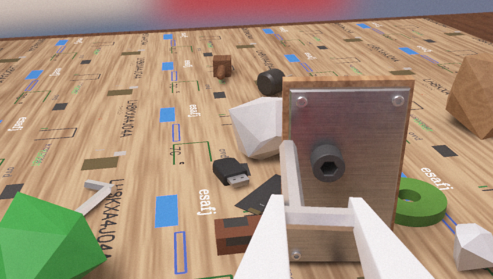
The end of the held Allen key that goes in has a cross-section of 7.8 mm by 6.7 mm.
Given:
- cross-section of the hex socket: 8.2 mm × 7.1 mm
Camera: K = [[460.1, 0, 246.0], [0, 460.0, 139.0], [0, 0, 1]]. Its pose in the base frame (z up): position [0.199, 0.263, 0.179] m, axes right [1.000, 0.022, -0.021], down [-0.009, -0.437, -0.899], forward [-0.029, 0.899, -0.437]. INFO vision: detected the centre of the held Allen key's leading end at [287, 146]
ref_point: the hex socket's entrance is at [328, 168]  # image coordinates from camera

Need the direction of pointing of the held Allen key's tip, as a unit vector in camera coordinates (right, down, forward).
[0.04, -0.42, 0.91]

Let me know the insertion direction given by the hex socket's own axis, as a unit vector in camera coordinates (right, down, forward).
[0.02, -0.44, 0.90]

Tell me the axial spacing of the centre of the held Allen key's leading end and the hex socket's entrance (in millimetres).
7.3 mm

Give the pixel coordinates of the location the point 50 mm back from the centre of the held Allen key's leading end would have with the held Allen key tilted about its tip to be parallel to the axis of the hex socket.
[295, 210]

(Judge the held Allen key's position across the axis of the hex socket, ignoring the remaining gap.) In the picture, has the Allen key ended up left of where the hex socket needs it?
Yes

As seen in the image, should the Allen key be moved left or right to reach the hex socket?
Right

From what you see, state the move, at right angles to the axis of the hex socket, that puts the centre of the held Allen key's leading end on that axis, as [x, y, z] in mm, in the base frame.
[20.4, 0.0, -15.9]

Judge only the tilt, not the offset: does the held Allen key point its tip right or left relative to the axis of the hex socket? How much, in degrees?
Right, 1 deg

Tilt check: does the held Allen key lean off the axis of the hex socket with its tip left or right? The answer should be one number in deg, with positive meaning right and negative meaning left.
1

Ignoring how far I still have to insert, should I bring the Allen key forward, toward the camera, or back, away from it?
I should bring it back.

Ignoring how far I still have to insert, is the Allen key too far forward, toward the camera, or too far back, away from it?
It's too far forward.

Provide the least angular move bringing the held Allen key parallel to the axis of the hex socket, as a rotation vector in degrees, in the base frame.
[1, 0, 1]

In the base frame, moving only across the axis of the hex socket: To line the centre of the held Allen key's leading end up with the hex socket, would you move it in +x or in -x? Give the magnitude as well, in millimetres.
+x, 20.4 mm

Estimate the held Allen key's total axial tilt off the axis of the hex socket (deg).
1 deg
